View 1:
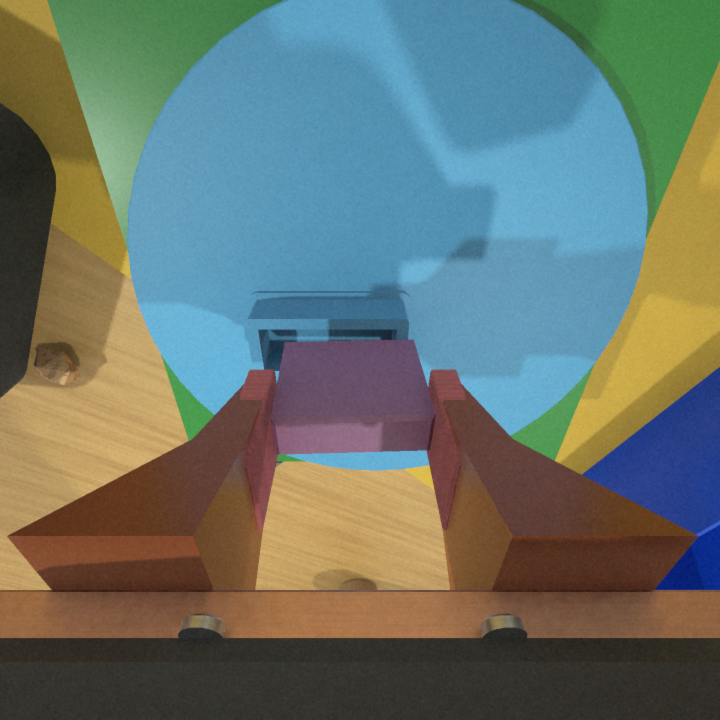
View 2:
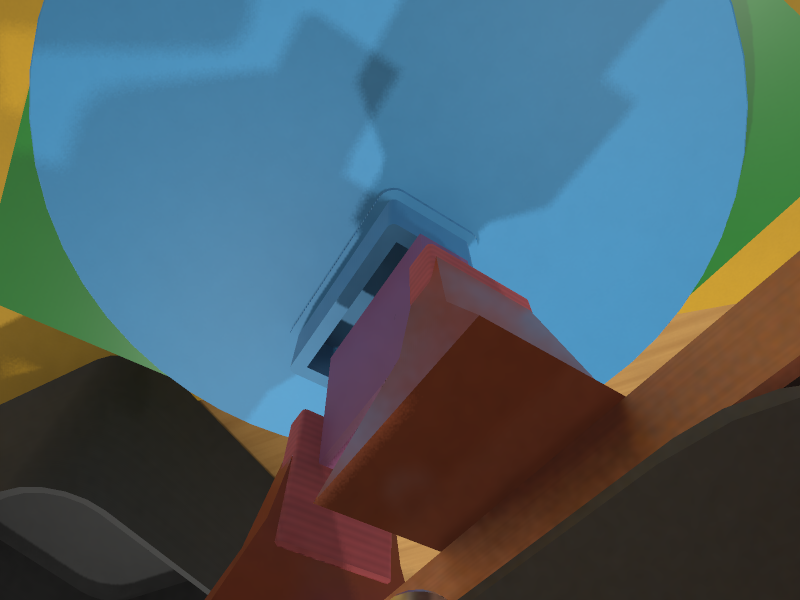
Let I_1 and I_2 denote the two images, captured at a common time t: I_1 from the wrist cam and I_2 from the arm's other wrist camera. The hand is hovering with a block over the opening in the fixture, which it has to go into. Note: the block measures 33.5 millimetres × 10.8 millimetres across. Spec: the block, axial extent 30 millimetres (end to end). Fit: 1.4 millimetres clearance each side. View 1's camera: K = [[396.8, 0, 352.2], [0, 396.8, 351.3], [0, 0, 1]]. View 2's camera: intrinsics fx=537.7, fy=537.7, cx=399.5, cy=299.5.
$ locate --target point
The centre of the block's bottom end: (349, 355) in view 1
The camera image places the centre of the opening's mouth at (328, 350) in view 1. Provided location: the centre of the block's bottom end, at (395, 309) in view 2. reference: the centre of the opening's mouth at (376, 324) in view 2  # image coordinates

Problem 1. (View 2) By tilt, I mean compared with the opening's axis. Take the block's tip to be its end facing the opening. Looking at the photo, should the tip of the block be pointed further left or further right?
It should be pointed further right.

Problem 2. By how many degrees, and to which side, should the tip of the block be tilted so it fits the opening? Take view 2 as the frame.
2° to the right

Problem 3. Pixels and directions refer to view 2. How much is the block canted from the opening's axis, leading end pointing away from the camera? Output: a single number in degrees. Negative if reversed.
+1

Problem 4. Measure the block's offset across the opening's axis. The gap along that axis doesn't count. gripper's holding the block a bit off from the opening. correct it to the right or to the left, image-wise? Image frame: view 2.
to the left

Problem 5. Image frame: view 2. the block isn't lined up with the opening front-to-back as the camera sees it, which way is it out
forward, toward the camera

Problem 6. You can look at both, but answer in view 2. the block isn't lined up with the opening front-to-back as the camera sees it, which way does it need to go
back, away from the camera

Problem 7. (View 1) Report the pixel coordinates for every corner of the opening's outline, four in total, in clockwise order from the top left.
(258, 329), (397, 329), (394, 371), (264, 371)

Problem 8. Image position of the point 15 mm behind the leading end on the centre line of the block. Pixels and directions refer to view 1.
(351, 391)

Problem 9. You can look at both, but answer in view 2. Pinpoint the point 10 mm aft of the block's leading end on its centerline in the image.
(397, 338)

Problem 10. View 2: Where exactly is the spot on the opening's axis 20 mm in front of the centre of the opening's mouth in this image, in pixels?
(372, 391)

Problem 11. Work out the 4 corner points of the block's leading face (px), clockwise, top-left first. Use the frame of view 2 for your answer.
(421, 237), (459, 259), (373, 370), (337, 353)

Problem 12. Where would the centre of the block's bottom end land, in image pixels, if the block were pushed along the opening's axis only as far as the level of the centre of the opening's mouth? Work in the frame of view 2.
(395, 306)

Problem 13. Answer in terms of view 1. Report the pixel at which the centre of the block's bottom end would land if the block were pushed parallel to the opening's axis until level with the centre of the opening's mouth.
(349, 353)

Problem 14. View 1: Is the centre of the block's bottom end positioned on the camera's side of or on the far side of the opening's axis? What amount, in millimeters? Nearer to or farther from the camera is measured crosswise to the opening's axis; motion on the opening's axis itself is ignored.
0.6 mm to the far side
